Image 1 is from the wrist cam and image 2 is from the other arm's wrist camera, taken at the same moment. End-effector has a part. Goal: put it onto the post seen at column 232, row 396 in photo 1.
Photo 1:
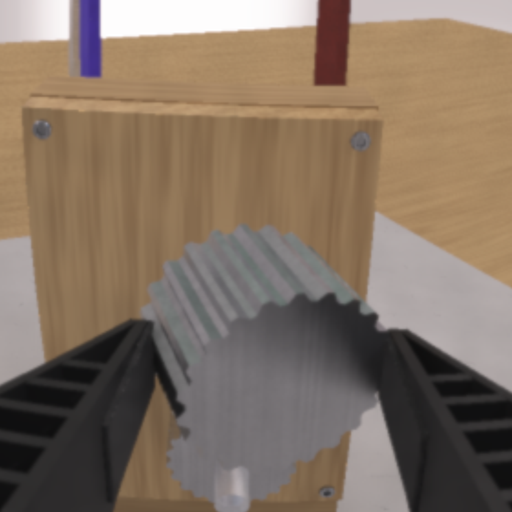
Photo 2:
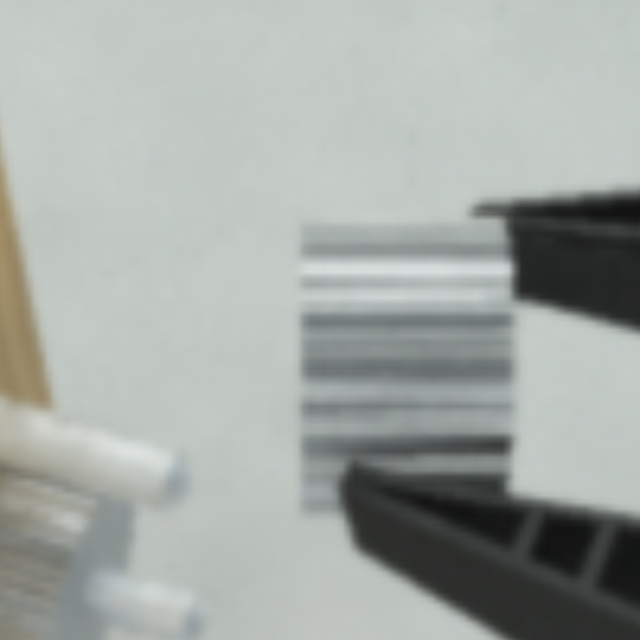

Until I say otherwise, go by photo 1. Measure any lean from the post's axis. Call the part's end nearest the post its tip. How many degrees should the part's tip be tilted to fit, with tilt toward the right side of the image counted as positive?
19°
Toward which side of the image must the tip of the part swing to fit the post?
Right
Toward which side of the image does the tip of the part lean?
Left
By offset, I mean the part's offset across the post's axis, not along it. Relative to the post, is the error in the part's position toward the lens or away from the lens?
Toward the lens
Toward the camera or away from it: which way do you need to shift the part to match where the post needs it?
Away
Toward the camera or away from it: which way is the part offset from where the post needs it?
Toward
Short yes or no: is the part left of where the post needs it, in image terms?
No
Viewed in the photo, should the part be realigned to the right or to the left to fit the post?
Left
